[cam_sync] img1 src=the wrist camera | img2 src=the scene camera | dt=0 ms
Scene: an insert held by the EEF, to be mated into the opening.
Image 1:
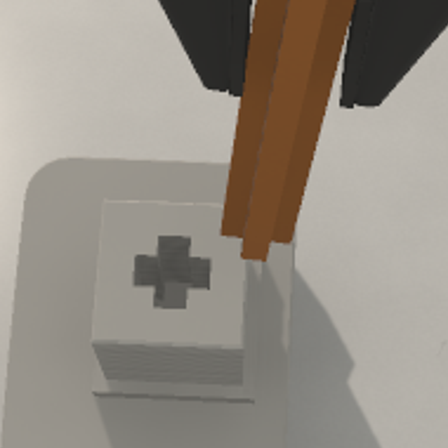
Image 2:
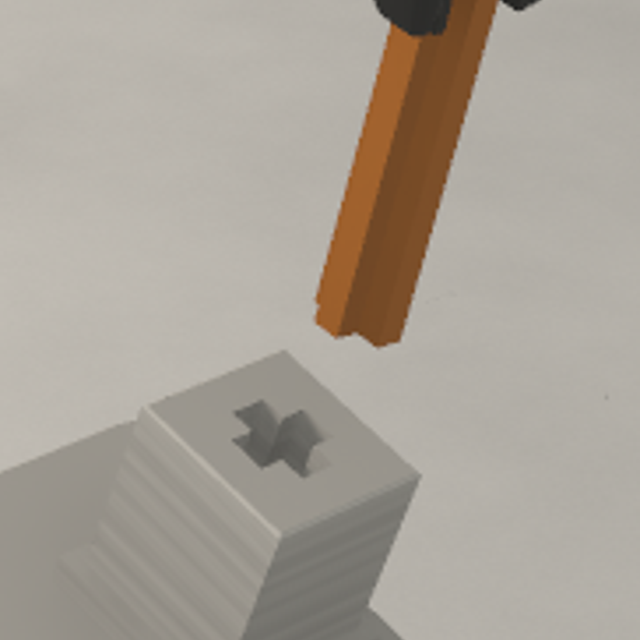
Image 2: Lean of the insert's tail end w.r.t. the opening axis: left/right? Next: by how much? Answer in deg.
4.8 degrees left

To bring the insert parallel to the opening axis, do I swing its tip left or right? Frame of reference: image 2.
left

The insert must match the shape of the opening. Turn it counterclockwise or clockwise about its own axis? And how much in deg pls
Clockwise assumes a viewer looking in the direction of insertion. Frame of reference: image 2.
3.0 degrees counterclockwise

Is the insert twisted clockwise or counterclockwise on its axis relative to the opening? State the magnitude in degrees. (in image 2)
3.0 degrees clockwise

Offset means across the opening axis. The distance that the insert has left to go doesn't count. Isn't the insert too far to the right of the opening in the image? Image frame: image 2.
Yes

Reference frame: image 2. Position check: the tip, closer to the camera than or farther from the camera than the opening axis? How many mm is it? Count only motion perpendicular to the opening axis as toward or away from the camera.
11.7 mm farther

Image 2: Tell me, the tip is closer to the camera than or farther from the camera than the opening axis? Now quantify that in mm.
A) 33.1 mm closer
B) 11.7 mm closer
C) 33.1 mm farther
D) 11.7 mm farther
D

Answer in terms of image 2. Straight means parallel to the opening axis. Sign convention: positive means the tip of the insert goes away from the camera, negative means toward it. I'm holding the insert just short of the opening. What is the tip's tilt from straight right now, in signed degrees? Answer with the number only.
-7.4

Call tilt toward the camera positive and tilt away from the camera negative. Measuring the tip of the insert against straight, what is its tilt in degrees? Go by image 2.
+7.4°
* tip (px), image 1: (256,228)
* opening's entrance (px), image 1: (172,272)
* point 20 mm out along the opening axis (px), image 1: (165,221)
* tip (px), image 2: (357,321)
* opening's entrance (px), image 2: (282,438)
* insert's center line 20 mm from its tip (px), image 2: (404,153)
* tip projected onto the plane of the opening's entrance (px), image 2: (333,383)
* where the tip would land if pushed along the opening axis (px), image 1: (255,249)

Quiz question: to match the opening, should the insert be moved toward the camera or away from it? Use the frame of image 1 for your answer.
Toward it

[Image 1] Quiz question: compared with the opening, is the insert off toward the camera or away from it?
Away from it
